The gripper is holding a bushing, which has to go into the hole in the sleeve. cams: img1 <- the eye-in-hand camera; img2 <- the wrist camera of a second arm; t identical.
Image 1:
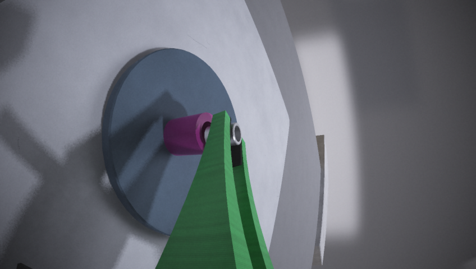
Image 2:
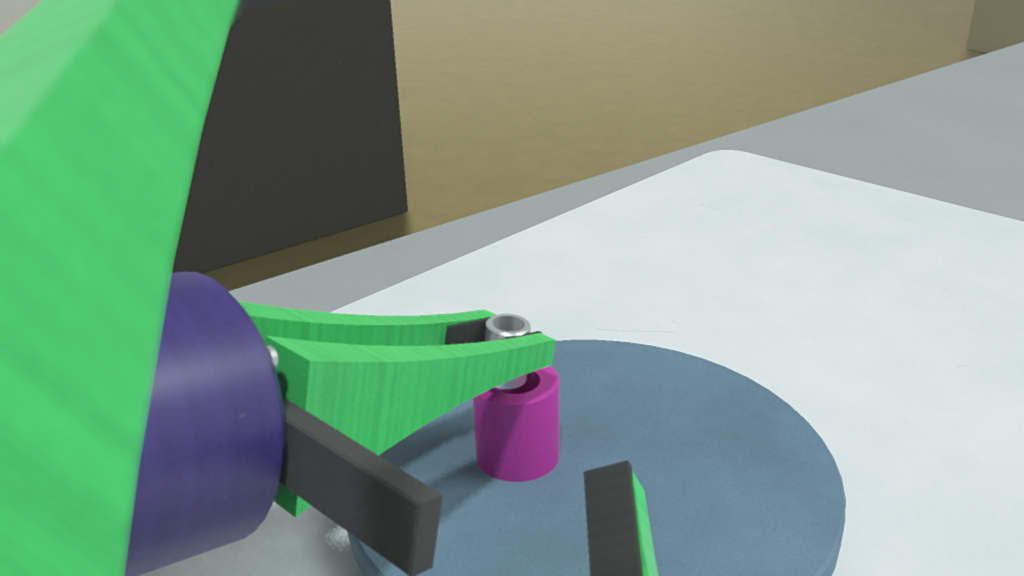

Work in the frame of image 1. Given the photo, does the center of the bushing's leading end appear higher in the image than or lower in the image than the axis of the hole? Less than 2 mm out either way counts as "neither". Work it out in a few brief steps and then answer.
Leading end at (210, 137), hole at (208, 133)
Gap along the axis ≈ 2.8 mm
Pushed straight in, it lands at (206, 137)
Its miss has a component of 4.1 px down in the image
Scale that way ≈ 1.66 px/mm
Offset = 4.1 / 1.66 = 2.5 mm
So: Lower
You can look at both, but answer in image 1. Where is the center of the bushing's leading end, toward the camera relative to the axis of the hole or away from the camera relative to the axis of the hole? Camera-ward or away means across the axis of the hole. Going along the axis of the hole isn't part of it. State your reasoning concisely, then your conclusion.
Image 1: leading end at (210, 137), hole at (208, 133)
Image 2: leading end at (504, 377), hole at (515, 380)
Let g be the gap along the axis, d the offset away from image 1's camera, and s the offset downward in image 1
s ≈ 2.5 mm
In image 1 it looks 0.4 mm out along the axis: 0.82 g + 0.58 d - 0.01 s = 0.4
In image 2 it looks -3.2 mm across the axis (right is positive): 1.0 d + 0.03 s = -3.2
Solving: g = 2.8 mm, d = -3.3 mm
So: Toward
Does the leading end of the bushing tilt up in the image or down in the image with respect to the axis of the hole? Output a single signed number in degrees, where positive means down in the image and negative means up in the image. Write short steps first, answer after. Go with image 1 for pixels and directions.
Leading end at (210, 137)
10 mm back along its center line: (225, 135)
If it were straight, that would be at (224, 135)
The difference has a component of 0.2 px up in the image
At about 1.77 px/mm, that's 0.2 / 1.77 = 0.1 mm
Its tail end leans asin(0.1 / 10) = 1° that way, so its leading end points down in the image
So: 1
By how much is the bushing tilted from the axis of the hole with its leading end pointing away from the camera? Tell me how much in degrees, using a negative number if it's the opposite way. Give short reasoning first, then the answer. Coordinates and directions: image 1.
Leading end at (210, 137)
10 mm back along its center line: (225, 135)
If it were straight, that would be at (224, 135)
The difference has a component of 0.9 px away from the camera
At about 0.91 px/mm, that's 0.9 / 0.91 = 1.0 mm
Its tail end leans asin(1.0 / 10) = 6° that way, so its leading end points toward the camera
So: -6
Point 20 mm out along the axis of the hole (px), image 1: (237, 129)
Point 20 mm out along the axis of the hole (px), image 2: (513, 320)
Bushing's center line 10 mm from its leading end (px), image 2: (506, 347)
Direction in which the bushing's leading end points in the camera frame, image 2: [-0.07, 0.89, 0.45]
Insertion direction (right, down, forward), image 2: [0.03, 0.89, 0.46]
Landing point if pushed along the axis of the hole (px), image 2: (504, 385)
